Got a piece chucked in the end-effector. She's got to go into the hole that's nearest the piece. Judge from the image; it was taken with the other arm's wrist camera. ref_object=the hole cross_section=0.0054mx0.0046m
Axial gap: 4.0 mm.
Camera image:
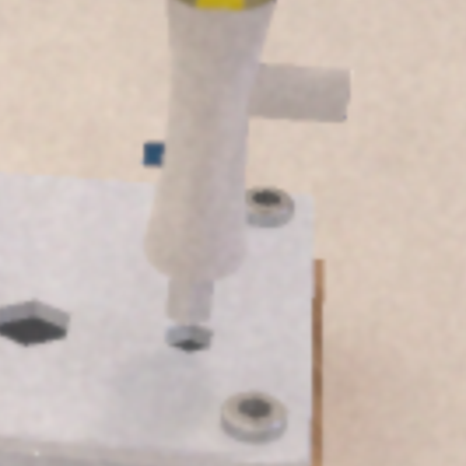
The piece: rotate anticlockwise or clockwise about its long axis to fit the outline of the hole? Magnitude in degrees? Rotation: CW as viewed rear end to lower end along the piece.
Can't tell exactly from this view: probably between 4 degrees clockwise and 26 degrees anticlockwise. I'd look again from closer, or from another side.
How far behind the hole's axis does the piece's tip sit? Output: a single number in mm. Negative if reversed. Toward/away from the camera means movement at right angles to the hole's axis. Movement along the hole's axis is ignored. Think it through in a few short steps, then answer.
Lower end at x=188, y=312, hole at x=190, y=336
Gap along the axis ≈ 4.0 mm
Pushed straight in, it lands at x=185, y=345
Its miss has a component of 8.9 px toward the viewer
Scale that way ≈ 5.39 px/mm
Offset = 8.9 / 5.39 = 1.7 mm
=> -1.7
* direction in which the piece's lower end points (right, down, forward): [0.03, 0.79, 0.62]
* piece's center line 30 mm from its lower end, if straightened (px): x=216, y=36
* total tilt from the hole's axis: 0 degrees
